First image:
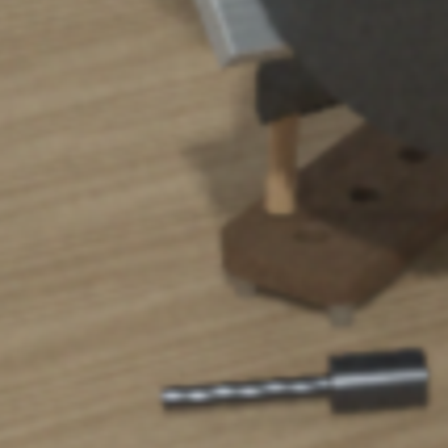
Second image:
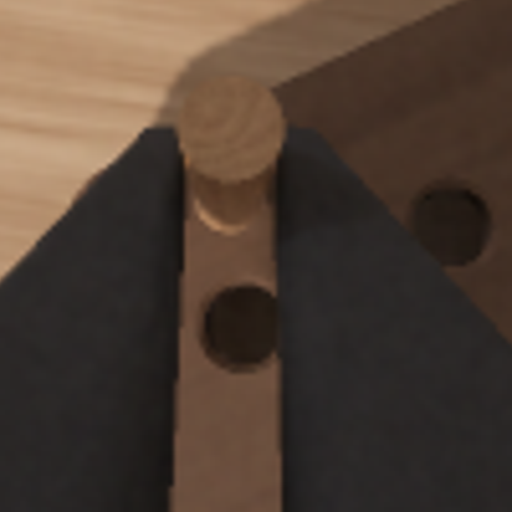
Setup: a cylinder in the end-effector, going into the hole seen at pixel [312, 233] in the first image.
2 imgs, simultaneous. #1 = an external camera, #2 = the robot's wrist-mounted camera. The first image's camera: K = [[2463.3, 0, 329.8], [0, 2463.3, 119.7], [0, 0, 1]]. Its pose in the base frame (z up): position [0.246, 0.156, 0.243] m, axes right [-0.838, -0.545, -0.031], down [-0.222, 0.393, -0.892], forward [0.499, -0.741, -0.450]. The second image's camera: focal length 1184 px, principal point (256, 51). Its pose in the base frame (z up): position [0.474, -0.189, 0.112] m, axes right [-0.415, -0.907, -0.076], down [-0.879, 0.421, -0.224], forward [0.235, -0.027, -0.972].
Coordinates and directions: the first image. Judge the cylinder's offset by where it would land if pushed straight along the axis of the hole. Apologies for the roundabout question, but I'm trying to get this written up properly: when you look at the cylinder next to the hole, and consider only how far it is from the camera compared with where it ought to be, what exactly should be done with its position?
Move it closer to the camera
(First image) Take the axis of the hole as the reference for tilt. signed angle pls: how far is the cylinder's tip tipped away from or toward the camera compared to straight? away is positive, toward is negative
-3°
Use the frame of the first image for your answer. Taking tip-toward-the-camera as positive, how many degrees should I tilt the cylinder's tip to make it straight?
-3 degrees
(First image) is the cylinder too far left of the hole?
yes
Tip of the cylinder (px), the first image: (280, 207)
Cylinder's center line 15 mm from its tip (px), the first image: (283, 137)
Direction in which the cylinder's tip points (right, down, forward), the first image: [-0.05, 0.91, 0.40]
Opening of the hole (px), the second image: (244, 323)
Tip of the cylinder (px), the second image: (230, 197)
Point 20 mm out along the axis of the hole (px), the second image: (217, 323)
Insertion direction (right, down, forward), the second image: [0.08, 0.22, 0.97]
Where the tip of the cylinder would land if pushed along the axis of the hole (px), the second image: (231, 199)
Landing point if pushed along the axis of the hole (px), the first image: (280, 214)
